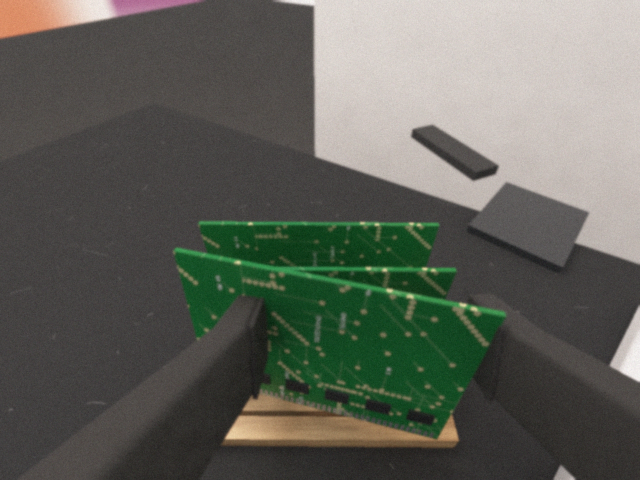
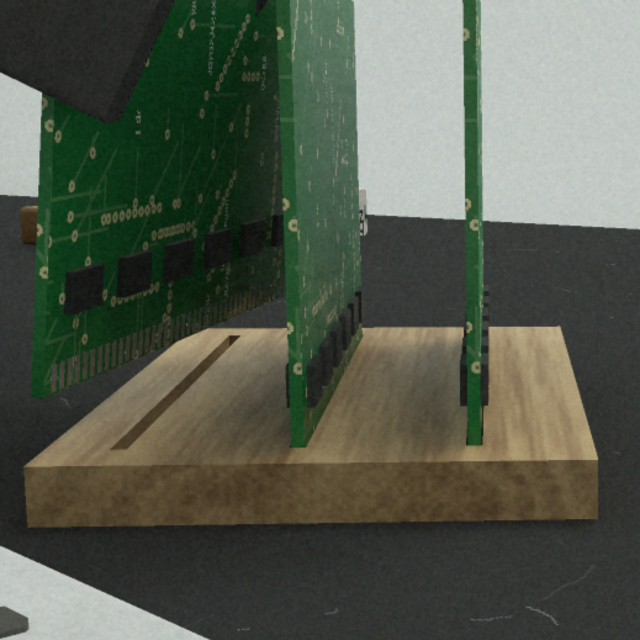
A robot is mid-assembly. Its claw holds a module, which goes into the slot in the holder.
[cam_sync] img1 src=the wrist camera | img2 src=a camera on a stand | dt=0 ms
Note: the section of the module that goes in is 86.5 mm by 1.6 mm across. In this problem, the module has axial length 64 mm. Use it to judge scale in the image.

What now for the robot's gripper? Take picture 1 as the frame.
Tilt the module's rear end 3° left and 6° to the near side, pivoting on its leading end. Twist it 13° counterclockwise, as seen from its rear end. Then push it straight in.
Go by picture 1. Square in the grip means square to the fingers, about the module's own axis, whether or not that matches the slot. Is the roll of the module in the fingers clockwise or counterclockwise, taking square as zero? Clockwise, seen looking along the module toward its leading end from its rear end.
clockwise
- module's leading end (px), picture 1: (316, 406)
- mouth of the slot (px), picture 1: (317, 413)
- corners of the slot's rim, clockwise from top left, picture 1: (208, 410), (426, 411), (427, 417), (207, 415)
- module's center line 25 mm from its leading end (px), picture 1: (320, 367)
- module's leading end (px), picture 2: (185, 336)
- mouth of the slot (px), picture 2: (187, 381)
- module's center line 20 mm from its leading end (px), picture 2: (192, 204)
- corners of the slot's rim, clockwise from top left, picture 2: (112, 446), (227, 337), (239, 336), (129, 446)
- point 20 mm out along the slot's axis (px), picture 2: (181, 250)
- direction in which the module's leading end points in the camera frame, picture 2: [-0.12, 0.97, 0.22]
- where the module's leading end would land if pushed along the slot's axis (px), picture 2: (187, 381)
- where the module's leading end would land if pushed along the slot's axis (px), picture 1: (316, 414)
